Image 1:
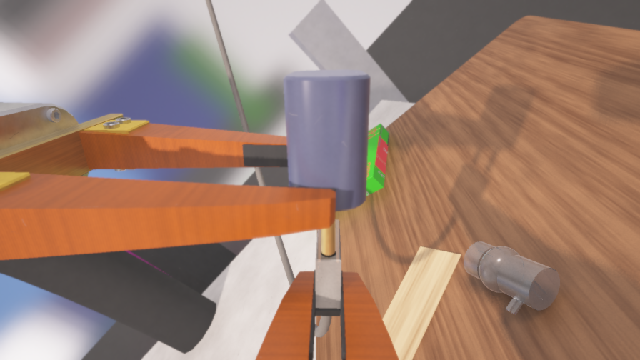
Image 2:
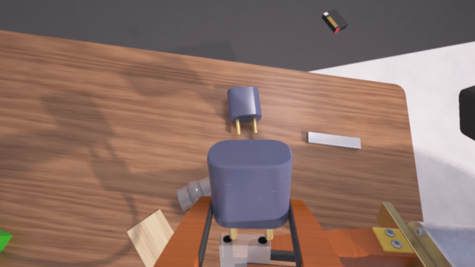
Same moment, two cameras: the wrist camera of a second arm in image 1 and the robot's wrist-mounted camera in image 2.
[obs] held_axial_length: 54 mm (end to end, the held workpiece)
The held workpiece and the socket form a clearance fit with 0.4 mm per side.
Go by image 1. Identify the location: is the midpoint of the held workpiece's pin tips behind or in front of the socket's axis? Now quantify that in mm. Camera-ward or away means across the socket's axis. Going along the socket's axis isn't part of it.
3.3 mm in front

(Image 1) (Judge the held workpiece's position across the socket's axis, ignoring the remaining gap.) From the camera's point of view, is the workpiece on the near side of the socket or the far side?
The near side.

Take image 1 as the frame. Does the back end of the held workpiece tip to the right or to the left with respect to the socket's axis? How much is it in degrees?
0.9° left

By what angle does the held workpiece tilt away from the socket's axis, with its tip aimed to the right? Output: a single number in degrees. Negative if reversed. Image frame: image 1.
0.9

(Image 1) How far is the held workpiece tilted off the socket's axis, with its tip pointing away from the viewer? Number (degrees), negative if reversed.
-1.0

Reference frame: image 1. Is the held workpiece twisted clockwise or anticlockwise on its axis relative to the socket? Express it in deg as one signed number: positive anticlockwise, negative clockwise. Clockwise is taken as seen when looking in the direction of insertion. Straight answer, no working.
0.0

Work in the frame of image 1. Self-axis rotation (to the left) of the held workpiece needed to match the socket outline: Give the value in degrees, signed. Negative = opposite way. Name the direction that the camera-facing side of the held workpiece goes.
0.0
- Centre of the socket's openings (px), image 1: (328, 237)
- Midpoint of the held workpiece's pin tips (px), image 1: (328, 237)
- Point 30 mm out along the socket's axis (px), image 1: (329, 157)
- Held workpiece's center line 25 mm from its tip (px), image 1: (327, 168)
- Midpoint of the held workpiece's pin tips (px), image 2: (251, 237)
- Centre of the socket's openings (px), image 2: (245, 239)
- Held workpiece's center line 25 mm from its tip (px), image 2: (250, 201)
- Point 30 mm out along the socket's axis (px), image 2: (244, 196)
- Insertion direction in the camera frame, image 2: [0.02, 0.89, 0.45]
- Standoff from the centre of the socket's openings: 2.2 mm
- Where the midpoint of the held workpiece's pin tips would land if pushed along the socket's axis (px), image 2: (251, 239)
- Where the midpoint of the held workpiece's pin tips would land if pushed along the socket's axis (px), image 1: (328, 242)
